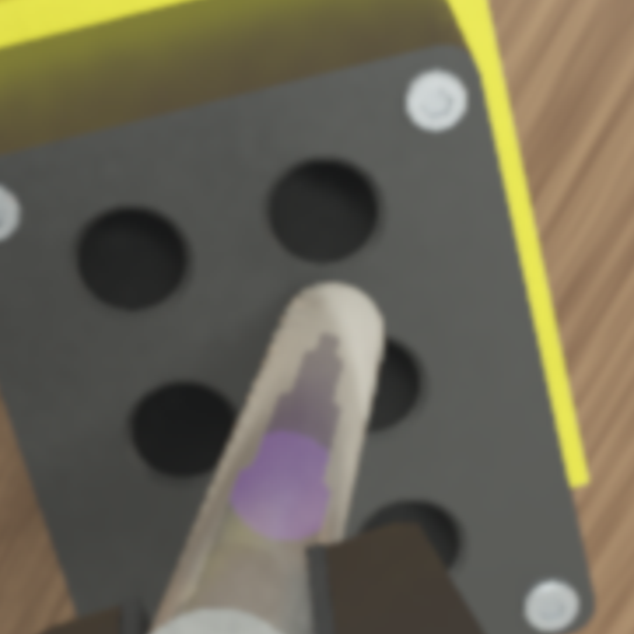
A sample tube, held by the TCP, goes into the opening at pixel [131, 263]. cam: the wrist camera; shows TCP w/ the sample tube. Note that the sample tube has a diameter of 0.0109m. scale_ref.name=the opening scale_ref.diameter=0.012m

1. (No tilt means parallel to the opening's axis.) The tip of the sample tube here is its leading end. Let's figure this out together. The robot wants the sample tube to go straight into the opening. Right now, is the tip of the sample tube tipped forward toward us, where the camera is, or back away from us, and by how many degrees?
Back away from us, 10 degrees.
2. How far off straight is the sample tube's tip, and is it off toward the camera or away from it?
10°, away from the camera
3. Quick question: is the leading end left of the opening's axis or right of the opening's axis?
Right
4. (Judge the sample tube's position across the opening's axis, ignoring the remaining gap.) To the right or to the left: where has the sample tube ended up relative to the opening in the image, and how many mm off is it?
To the right, 21.0 mm
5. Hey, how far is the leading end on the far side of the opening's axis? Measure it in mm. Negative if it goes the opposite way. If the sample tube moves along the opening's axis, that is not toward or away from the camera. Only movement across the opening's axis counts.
4.4
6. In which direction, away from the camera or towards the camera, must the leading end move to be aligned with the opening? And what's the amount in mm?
Towards, 4.4 mm
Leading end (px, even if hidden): [332, 332]
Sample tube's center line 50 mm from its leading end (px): [287, 477]
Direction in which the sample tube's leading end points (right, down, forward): [0.07, -0.26, 0.96]
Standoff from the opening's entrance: 11.7 mm
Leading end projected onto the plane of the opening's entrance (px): [325, 289]
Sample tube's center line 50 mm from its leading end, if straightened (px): [372, 571]
